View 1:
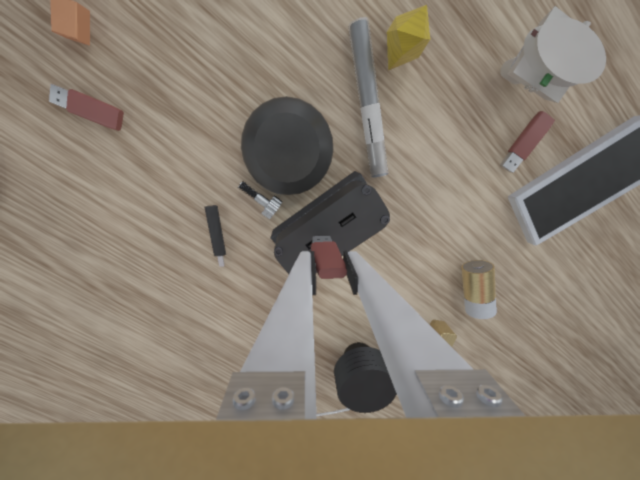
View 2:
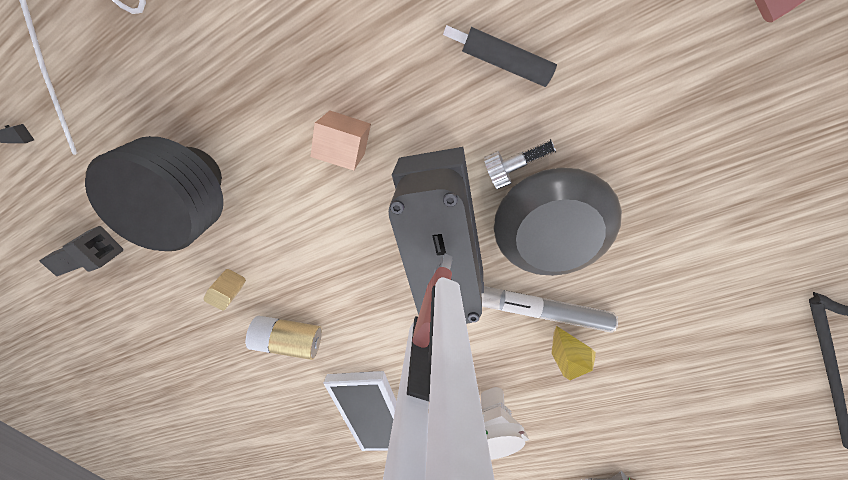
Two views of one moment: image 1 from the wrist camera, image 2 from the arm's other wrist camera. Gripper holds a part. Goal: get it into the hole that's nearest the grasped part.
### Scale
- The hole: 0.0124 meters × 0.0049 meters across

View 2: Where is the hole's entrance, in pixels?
(439, 244)
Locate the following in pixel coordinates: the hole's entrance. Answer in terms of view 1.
(313, 242)
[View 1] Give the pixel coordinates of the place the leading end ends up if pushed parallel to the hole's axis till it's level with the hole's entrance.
(320, 235)
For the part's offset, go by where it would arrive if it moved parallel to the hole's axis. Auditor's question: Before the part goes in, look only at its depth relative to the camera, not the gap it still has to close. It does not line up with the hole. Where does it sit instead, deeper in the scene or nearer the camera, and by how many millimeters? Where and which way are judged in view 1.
Nearer the camera, 4 mm
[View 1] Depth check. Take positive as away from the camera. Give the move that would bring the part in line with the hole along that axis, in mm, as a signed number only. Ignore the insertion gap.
+4
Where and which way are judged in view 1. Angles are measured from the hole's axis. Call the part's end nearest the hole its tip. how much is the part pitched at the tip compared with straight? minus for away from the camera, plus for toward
+5°
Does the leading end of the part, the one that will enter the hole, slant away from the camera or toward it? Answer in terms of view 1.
toward
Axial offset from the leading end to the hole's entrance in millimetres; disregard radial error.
7 mm
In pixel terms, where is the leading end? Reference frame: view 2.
(443, 263)
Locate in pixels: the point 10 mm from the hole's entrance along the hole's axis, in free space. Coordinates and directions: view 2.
(437, 256)
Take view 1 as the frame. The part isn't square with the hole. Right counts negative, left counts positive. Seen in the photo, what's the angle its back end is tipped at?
-2°
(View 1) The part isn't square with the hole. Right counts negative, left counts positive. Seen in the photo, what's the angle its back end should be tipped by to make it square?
2°
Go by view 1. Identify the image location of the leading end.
(321, 238)
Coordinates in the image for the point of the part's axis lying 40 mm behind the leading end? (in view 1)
(330, 268)
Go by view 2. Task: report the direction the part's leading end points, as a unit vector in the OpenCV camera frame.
[0.20, -0.55, 0.81]
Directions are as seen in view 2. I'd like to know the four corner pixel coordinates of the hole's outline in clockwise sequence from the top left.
(431, 234), (441, 233), (446, 254), (436, 255)
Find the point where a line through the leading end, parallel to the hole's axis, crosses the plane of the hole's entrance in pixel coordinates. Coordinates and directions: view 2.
(444, 255)
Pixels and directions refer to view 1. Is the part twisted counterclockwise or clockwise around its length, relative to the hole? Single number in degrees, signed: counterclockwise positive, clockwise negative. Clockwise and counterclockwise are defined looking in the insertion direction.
-36
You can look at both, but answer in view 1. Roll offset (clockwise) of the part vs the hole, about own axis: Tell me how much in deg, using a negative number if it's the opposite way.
36
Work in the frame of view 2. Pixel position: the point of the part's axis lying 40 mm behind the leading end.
(428, 324)
